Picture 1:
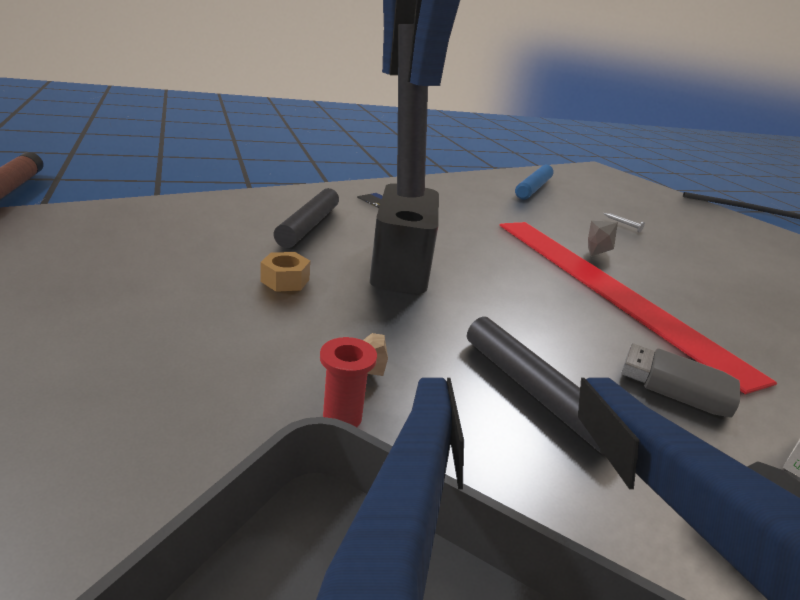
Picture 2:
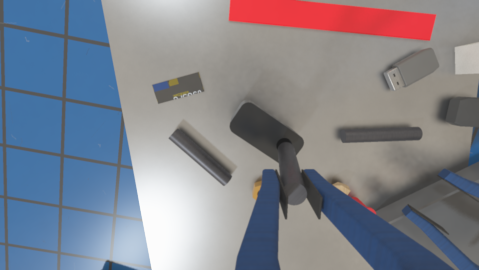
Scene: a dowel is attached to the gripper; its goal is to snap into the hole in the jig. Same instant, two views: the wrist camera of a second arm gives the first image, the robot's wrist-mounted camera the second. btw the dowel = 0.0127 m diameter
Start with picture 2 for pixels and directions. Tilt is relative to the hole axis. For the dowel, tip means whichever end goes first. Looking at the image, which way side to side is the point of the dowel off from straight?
Right

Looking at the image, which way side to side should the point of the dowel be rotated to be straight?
Left

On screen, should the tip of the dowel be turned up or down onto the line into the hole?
down
